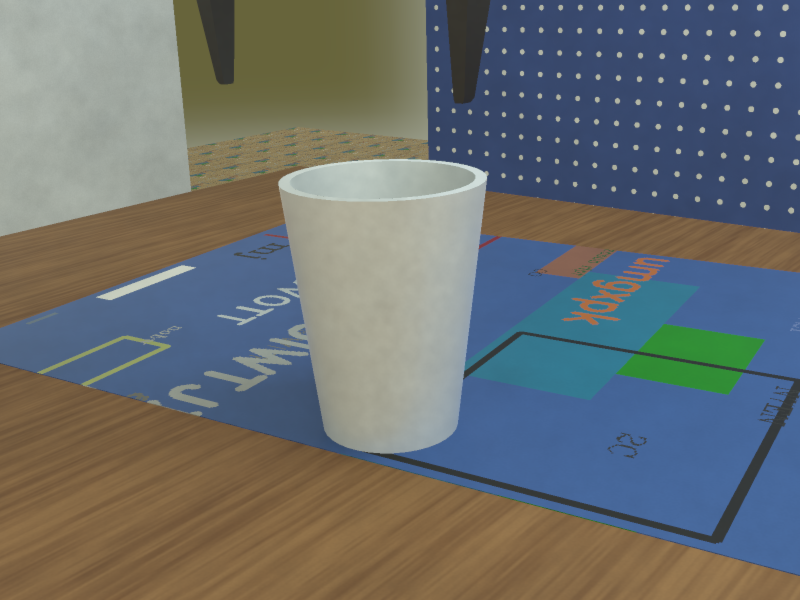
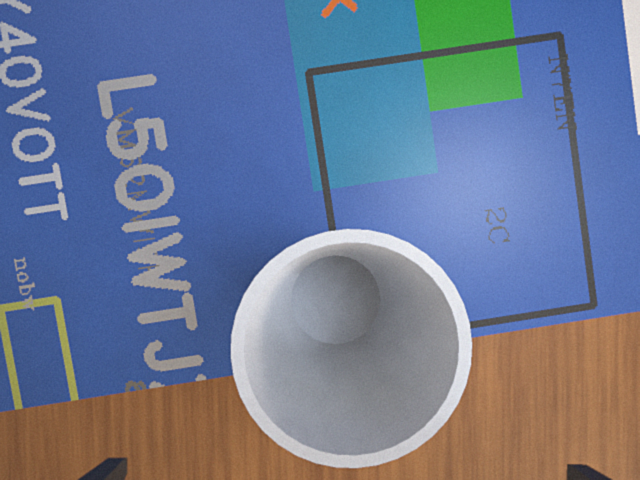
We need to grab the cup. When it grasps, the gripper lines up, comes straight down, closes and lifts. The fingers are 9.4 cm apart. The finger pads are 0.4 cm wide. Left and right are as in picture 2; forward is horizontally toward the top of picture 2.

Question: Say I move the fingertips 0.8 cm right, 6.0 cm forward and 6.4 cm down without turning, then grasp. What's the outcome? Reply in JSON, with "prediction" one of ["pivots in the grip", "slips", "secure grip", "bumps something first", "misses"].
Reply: {"prediction": "misses"}

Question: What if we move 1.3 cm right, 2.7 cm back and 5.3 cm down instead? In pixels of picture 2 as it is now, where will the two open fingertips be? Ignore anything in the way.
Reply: [230, 462] and [518, 466]

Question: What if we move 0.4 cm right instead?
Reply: [147, 465] and [585, 471]

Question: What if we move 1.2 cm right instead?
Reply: [182, 464] and [619, 470]

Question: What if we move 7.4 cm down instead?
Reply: [201, 362] and [459, 367]
